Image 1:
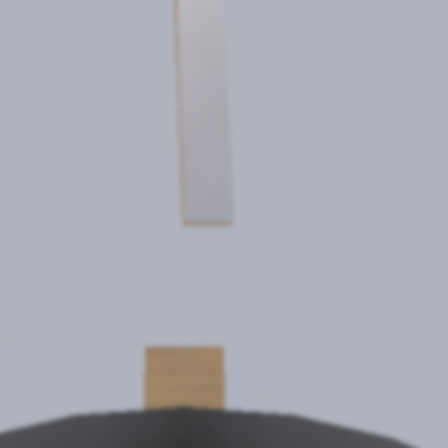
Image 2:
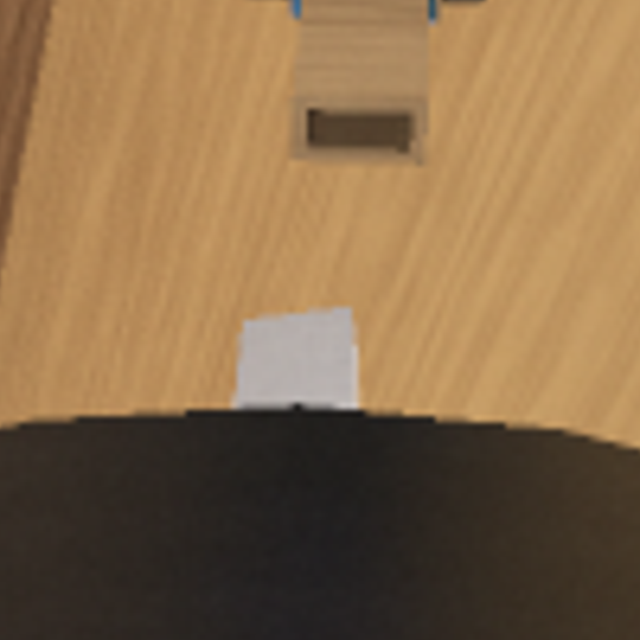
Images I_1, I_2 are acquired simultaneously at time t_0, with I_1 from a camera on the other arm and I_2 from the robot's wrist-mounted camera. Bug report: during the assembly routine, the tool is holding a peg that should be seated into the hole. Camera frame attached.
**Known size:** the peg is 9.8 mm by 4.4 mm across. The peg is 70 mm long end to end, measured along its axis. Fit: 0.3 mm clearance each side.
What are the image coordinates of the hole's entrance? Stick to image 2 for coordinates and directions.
x=359, y=131
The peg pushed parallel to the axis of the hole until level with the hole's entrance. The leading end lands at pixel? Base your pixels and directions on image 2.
x=314, y=128
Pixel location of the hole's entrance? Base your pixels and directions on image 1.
x=184, y=359
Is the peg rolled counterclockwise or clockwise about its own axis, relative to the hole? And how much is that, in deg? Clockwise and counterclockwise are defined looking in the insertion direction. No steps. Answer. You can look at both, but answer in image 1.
9° counterclockwise
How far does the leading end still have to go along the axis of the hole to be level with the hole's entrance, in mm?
31 mm
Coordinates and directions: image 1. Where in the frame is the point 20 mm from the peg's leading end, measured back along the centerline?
x=203, y=127
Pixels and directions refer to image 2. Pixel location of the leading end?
x=300, y=336
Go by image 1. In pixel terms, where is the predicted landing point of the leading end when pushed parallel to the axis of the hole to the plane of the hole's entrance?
x=210, y=358
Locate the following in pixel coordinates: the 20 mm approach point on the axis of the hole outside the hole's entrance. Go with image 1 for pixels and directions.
x=184, y=267
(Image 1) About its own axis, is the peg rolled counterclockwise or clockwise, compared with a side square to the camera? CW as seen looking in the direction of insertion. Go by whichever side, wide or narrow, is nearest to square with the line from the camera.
Counterclockwise
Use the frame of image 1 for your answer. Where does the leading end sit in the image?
x=208, y=223
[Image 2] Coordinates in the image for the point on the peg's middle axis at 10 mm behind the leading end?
x=299, y=373
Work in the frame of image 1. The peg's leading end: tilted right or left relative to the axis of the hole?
Right
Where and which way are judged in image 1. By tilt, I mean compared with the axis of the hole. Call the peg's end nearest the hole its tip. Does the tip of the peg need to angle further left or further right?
Further left
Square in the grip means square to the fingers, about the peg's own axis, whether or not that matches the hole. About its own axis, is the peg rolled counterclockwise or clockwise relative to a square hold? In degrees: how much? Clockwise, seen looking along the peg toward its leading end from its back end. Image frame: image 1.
9° counterclockwise
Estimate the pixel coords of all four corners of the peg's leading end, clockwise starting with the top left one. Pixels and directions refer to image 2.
x=242, y=320, x=351, y=306, x=357, y=352, x=249, y=366
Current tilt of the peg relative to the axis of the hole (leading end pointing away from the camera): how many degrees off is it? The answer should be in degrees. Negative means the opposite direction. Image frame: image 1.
25
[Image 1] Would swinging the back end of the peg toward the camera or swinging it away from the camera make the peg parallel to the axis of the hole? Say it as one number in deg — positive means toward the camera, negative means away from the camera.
-25
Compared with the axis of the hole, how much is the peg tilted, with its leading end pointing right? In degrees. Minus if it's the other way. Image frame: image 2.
-1
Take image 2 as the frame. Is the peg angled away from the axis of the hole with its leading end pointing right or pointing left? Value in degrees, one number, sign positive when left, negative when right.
1
